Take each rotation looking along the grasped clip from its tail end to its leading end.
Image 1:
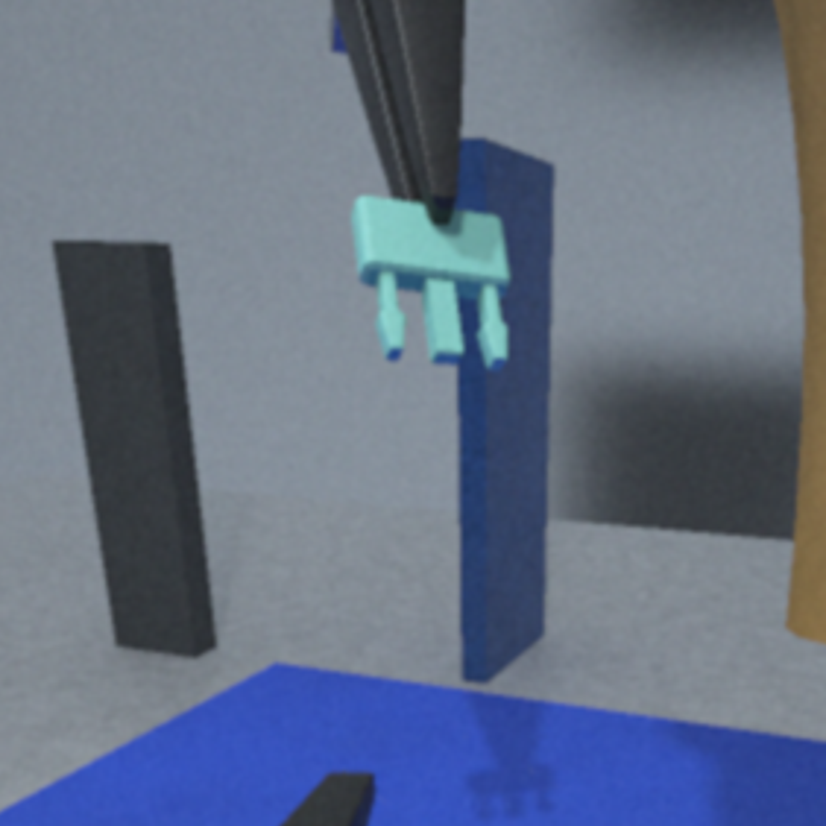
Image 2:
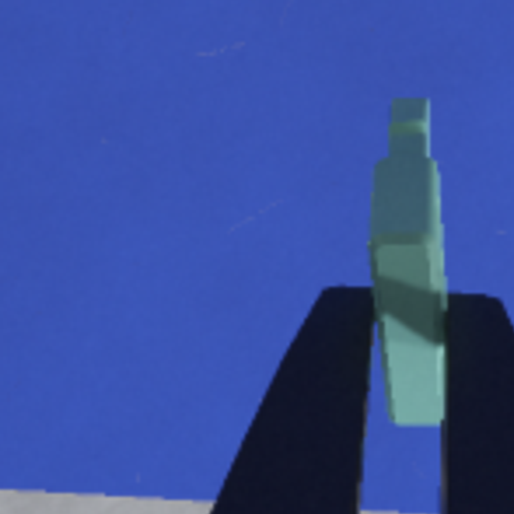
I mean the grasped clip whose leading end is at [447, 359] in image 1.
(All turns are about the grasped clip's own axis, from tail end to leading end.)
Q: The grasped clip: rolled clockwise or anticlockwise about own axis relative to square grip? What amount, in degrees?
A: 7 degrees anticlockwise
